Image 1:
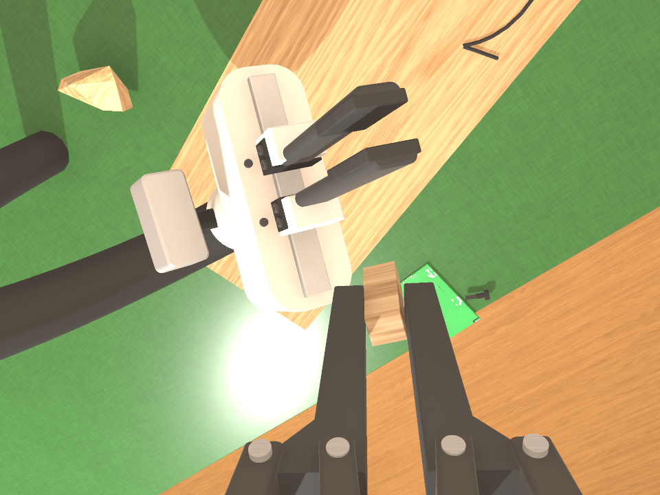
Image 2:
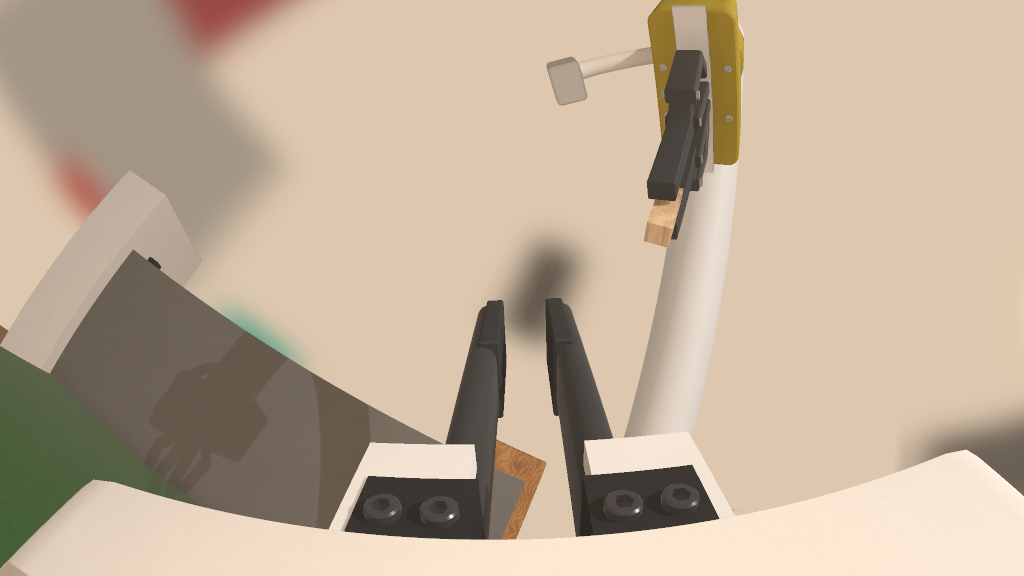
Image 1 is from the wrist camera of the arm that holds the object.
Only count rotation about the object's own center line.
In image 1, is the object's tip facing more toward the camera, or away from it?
Away
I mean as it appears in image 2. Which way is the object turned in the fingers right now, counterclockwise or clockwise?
Clockwise
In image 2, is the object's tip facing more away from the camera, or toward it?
Toward
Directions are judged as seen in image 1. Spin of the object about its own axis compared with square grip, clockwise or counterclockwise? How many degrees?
Counterclockwise, 11.7°
